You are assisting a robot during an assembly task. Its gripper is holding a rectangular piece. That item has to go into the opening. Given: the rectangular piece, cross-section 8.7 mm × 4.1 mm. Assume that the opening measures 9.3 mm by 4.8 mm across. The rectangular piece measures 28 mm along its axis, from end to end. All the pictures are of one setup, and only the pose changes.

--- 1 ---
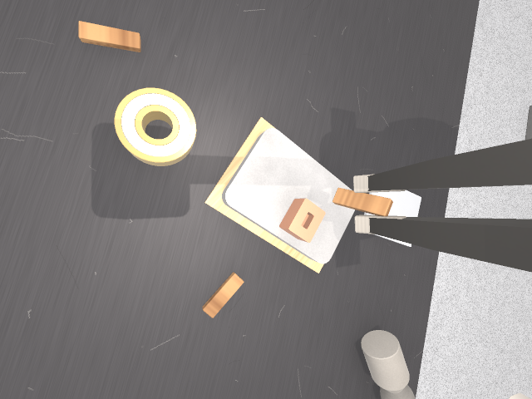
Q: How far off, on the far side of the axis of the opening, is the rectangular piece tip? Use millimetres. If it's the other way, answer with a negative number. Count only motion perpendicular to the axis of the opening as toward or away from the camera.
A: +8.7

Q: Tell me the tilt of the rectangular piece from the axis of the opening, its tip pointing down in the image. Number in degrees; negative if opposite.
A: -11.8

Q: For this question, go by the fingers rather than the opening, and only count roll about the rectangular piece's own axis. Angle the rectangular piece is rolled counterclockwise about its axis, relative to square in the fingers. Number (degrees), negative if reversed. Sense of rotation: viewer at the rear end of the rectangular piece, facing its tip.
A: -22.4

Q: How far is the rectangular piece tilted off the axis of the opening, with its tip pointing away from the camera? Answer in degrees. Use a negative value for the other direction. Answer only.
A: -22.4

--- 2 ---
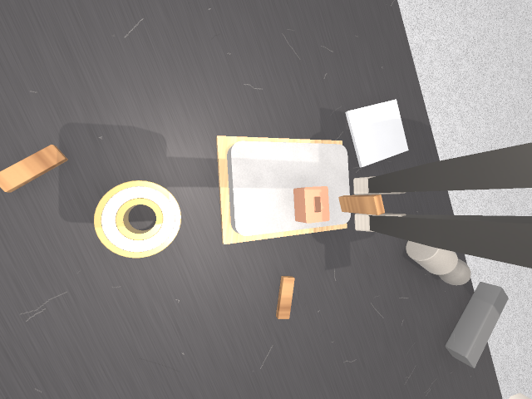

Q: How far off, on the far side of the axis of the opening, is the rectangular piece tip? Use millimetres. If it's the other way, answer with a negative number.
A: +7.8

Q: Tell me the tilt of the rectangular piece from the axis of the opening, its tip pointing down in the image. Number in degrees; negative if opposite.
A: -0.6

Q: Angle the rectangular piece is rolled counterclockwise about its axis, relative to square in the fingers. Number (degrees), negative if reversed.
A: +13.0

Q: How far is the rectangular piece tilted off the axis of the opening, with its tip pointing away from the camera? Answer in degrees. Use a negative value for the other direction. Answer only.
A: +5.6

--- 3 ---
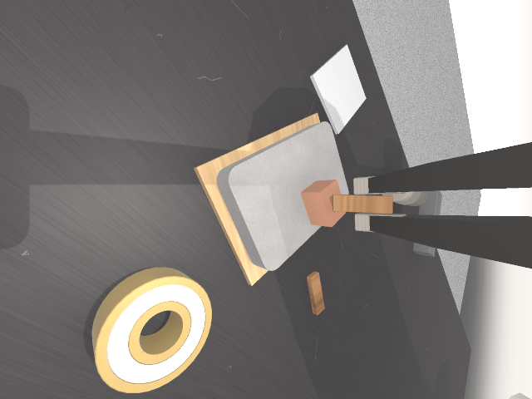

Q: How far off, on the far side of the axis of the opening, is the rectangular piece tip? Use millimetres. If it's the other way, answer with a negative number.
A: -2.9

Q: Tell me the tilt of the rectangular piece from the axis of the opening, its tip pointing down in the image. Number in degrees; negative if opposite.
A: -0.6

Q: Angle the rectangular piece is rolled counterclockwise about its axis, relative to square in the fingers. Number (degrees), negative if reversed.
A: +1.4

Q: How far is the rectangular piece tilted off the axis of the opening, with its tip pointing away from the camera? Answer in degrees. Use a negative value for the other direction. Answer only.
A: -25.8

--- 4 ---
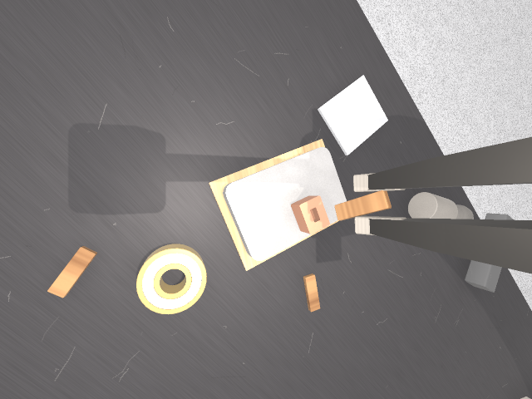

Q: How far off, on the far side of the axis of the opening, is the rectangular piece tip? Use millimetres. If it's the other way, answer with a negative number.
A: -2.9

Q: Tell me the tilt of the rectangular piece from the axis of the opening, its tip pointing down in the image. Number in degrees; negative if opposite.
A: +18.6

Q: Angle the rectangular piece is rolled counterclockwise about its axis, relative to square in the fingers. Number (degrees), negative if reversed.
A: -2.4

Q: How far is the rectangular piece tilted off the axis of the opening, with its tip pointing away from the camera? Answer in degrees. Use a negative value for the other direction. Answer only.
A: -15.4

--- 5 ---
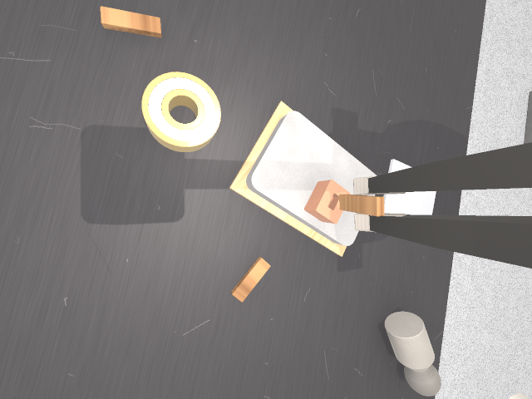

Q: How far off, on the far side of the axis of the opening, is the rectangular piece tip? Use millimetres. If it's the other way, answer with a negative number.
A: 0.0

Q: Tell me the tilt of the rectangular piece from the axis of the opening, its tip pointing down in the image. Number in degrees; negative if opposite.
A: -4.1

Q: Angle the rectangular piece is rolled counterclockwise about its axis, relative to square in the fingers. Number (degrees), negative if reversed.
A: +1.9

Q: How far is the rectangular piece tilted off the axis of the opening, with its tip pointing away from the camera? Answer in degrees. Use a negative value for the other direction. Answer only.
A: +2.2

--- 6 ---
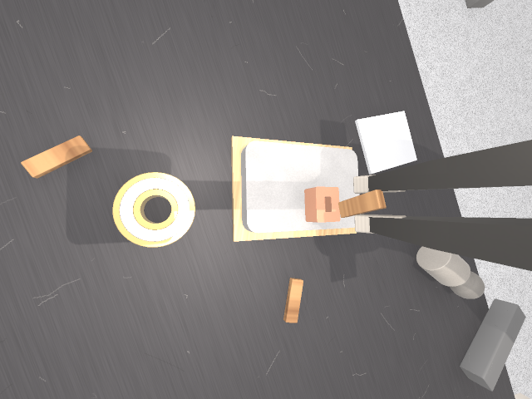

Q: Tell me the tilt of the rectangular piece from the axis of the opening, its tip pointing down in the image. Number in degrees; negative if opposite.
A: +9.3

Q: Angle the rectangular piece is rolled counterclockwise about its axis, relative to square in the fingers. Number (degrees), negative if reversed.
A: 0.0

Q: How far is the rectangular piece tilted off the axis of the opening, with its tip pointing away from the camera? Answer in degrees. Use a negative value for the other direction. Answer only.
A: +0.2

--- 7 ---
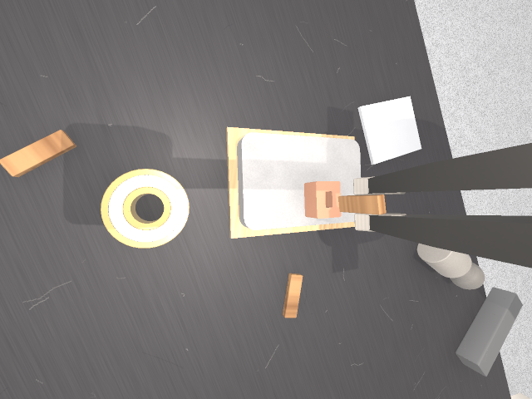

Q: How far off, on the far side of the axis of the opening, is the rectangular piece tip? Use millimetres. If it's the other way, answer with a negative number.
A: +3.3

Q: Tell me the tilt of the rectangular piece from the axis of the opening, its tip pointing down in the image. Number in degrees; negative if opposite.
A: 0.0

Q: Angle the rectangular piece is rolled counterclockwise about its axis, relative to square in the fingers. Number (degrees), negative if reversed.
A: +5.5

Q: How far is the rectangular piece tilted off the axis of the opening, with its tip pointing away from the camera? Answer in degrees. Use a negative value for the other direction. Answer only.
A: 0.0

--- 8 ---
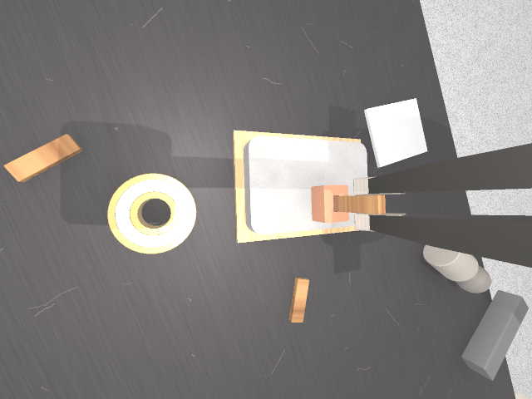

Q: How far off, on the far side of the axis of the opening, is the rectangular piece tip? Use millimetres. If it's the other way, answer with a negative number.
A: 0.0

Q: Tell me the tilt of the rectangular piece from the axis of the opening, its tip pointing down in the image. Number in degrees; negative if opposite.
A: 0.0

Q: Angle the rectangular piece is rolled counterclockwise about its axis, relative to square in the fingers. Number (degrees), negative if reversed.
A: 0.0

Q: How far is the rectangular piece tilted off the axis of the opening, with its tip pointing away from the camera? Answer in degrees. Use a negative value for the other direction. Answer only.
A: 0.0
